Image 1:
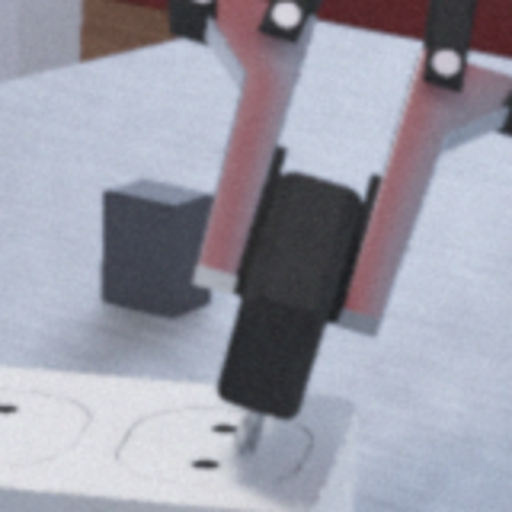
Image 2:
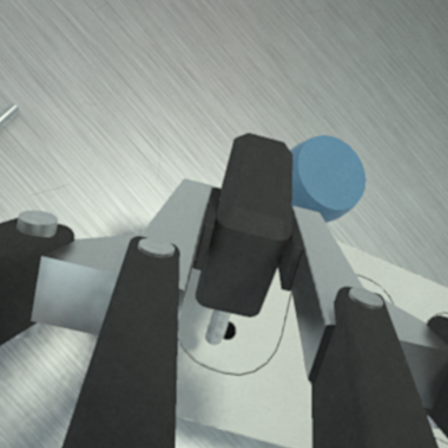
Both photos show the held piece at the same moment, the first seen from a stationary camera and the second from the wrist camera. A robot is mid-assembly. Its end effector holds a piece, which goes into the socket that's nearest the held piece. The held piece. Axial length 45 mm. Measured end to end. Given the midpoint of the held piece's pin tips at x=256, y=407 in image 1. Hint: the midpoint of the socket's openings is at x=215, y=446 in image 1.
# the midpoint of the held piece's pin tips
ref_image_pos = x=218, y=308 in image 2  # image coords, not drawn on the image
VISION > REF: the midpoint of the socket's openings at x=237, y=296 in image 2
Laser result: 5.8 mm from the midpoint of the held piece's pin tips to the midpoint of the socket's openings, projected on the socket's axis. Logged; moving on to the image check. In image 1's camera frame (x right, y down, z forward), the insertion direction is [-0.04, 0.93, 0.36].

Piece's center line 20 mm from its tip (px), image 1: x=277, y=335
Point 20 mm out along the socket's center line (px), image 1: x=219, y=337
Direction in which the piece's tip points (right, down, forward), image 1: [-0.18, 0.58, 0.79]
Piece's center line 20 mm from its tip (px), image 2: x=235, y=254
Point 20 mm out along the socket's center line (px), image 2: x=266, y=286
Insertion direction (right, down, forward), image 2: [-0.41, 0.31, 0.86]
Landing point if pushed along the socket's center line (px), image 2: x=211, y=311
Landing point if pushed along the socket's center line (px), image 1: x=255, y=438
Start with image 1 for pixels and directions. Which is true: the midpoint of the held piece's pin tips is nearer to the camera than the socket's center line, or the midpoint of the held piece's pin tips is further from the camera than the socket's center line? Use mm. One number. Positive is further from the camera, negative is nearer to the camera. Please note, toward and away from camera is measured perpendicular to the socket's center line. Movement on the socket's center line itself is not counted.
5.0
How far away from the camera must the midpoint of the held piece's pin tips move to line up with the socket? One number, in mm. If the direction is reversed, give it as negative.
-5.0
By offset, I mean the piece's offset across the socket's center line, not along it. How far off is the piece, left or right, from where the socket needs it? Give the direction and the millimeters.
6.9 mm right
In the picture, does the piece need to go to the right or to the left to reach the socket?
It needs to go to the left.
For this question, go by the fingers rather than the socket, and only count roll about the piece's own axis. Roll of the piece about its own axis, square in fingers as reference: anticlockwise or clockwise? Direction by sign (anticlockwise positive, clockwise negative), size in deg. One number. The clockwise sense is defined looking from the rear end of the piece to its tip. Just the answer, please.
0
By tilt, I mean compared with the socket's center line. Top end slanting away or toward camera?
toward
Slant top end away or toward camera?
away
